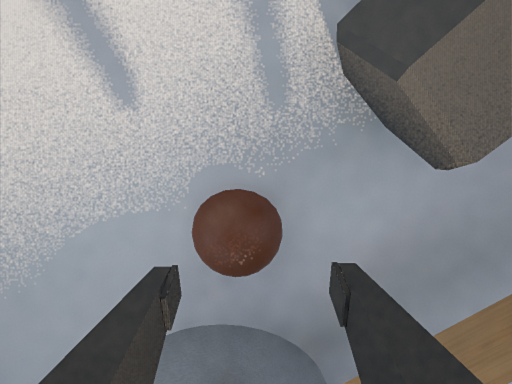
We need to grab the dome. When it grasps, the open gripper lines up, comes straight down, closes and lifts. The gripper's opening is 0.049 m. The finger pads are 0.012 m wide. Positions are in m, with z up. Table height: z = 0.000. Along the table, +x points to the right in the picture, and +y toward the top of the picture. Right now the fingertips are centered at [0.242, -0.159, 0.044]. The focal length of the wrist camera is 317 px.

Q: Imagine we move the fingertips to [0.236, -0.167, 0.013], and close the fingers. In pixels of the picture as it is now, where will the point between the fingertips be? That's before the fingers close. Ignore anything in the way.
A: [239, 249]

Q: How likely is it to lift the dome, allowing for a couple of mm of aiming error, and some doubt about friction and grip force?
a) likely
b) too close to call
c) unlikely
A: b

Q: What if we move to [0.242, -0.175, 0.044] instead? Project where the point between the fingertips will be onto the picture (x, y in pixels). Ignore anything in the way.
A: [255, 318]

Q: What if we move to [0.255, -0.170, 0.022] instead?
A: [284, 267]
